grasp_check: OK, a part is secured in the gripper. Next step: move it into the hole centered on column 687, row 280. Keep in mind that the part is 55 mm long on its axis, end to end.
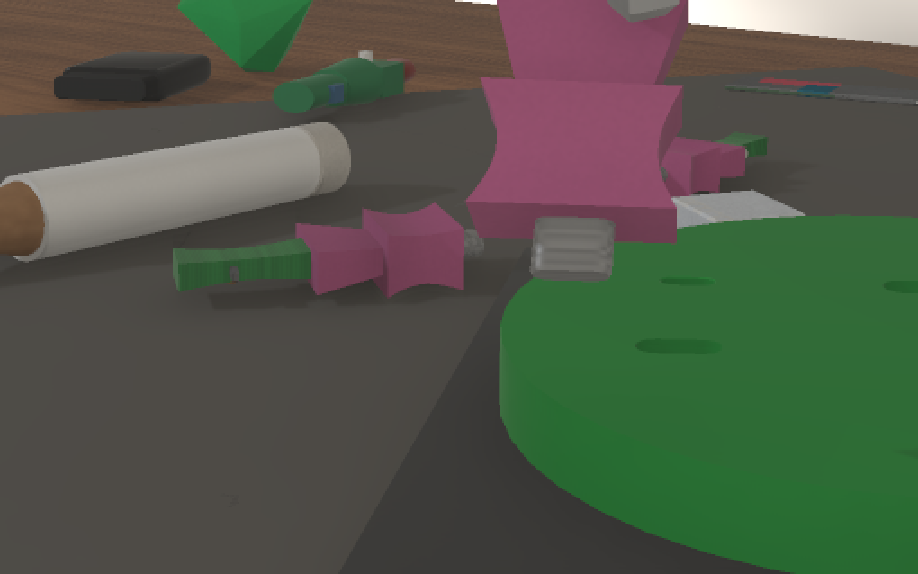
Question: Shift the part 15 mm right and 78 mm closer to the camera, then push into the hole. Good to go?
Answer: Not yet. That move goes the wrong way. Tilt the part's back end 33° closer to the camera, pivoting on its lower end. Move the part 15 mm right and 78 mm farther from the camera. Then slide it straight in.

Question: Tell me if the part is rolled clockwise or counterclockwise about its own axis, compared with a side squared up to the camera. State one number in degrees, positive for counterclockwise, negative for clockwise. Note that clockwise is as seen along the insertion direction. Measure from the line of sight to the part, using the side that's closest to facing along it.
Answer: -5
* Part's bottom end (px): (570, 275)
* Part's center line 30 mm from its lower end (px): (591, 24)
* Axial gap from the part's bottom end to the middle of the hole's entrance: 24 mm
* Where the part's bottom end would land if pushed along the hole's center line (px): (565, 488)
